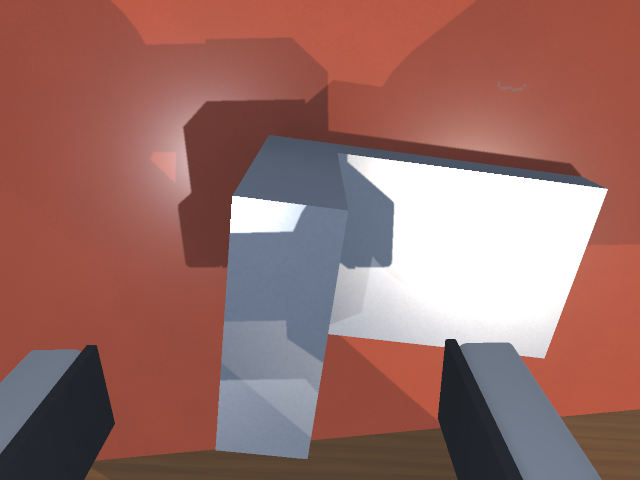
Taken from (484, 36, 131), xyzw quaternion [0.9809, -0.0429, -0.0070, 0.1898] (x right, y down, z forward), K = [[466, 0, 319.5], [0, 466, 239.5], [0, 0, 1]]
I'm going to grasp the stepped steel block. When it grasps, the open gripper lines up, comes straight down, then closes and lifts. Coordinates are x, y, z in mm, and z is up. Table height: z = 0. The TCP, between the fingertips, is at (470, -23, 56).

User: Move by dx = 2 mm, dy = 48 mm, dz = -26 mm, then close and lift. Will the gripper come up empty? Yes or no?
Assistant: Yes
